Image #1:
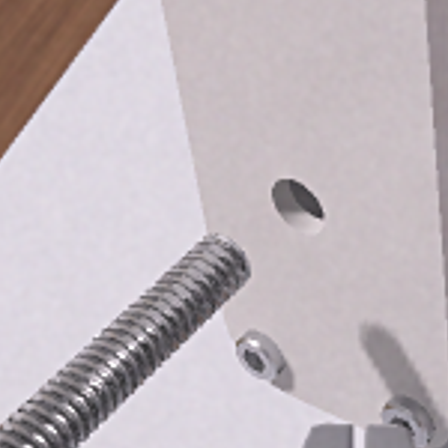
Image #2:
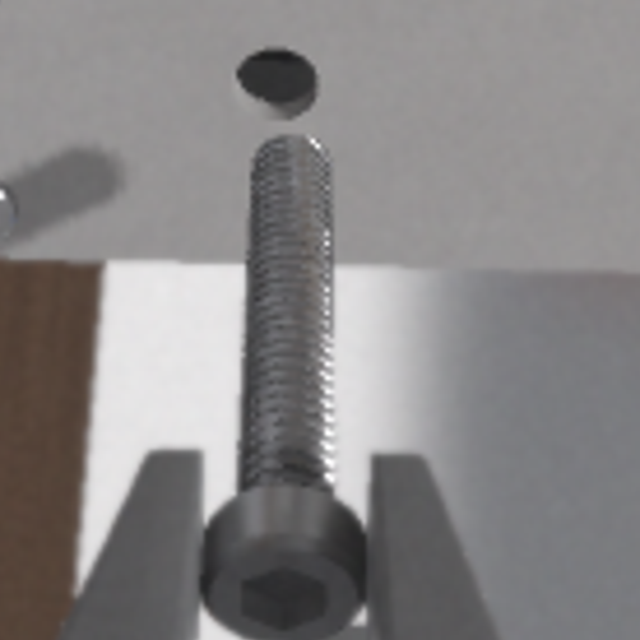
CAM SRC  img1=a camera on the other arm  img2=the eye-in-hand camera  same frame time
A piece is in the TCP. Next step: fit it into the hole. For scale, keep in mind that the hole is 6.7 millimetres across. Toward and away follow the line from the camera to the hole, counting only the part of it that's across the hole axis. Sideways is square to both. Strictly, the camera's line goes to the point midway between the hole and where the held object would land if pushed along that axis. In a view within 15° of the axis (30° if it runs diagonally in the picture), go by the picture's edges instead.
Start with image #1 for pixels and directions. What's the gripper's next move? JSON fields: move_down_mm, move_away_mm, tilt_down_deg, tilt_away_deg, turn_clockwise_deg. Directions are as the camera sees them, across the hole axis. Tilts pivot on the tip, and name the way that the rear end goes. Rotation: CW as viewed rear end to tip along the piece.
{"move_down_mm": 0.7, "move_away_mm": 1.2, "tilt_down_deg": -2, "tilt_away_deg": 2, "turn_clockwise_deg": 0}
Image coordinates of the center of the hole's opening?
x=298, y=206
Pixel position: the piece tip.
x=227, y=257
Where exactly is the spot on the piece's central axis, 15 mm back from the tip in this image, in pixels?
x=124, y=355
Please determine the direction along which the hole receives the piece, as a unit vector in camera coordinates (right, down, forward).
[0.56, -0.52, 0.64]
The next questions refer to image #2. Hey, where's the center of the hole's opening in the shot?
x=276, y=85
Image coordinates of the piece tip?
x=291, y=164
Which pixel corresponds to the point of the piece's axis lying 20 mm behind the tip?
x=288, y=347
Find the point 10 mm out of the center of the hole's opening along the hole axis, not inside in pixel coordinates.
x=273, y=154
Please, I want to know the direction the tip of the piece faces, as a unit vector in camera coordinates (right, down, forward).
[-0.01, -0.57, 0.82]
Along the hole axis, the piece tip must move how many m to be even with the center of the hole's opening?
0.011 m
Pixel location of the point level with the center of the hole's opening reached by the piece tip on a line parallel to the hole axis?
x=293, y=88
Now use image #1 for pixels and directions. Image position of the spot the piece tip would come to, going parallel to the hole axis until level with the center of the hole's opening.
x=298, y=196
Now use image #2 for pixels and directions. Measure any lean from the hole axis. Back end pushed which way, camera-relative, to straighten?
Toward the camera.
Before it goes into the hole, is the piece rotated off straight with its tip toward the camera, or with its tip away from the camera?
It's rotated with its tip toward the camera.
